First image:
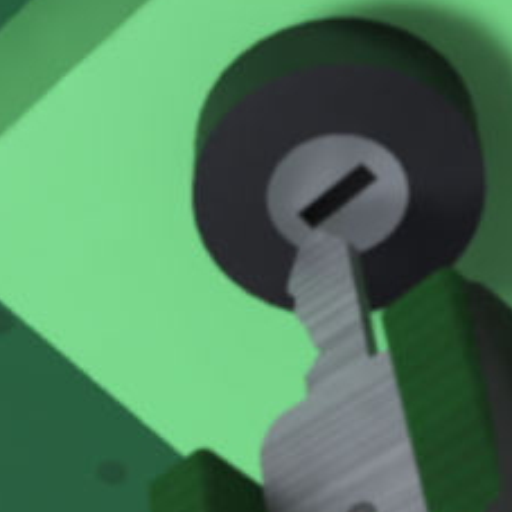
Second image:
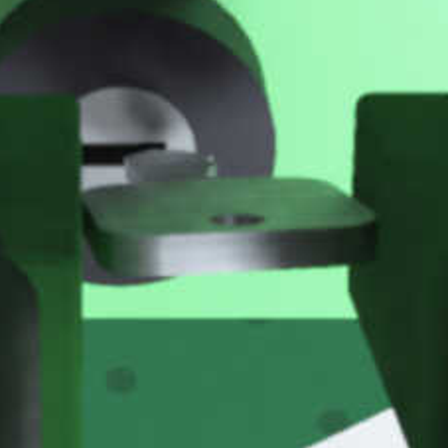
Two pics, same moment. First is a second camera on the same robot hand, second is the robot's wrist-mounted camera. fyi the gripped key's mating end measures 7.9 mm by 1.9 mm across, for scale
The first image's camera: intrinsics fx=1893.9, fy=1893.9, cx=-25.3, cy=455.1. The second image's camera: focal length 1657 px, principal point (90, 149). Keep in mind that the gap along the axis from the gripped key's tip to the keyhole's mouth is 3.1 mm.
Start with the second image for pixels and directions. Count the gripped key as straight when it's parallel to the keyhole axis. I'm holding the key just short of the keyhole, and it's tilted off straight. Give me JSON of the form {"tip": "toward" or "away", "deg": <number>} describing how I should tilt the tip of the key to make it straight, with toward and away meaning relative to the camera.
{"tip": "toward", "deg": 18}
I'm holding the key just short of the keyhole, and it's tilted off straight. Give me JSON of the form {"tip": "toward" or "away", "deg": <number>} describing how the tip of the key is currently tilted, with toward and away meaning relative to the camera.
{"tip": "away", "deg": 18}
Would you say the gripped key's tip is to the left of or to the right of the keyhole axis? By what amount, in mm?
Right, 4 mm
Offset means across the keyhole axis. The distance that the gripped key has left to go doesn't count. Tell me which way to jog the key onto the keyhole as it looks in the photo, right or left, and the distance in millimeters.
Left, 4 millimeters
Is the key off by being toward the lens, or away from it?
Toward the lens, 1 mm.
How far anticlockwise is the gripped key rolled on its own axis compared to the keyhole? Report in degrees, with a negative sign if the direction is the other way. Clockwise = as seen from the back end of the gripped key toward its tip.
0
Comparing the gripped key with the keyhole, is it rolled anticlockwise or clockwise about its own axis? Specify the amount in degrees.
0°
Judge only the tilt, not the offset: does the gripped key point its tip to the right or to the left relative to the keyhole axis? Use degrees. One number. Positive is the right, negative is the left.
-8
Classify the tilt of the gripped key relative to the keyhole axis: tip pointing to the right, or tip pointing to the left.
Left
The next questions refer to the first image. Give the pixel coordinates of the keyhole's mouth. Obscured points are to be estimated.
(337, 196)
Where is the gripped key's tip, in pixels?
(315, 241)
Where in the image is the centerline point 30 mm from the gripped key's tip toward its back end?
(362, 488)
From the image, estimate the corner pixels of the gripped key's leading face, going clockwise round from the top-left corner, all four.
(300, 243), (318, 231), (330, 239), (312, 251)
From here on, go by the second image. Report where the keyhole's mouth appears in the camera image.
(120, 154)
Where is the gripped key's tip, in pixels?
(163, 159)
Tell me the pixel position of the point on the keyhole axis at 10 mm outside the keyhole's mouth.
(123, 206)
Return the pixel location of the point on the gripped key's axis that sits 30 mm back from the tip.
(226, 227)
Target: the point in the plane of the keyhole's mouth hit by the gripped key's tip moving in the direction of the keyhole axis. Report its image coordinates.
(161, 144)
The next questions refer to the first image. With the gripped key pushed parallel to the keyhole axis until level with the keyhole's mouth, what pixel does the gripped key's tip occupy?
(315, 225)
